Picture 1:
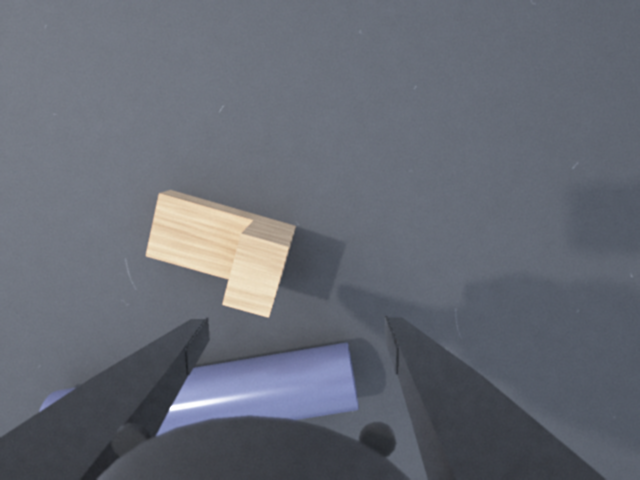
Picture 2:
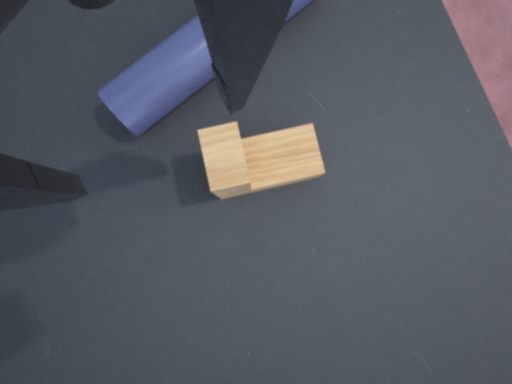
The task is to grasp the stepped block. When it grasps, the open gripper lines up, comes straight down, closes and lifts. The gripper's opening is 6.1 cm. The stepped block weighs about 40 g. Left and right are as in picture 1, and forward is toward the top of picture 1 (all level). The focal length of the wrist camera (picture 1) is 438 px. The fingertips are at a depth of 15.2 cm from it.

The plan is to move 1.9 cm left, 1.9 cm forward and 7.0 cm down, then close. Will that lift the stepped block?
Yes.
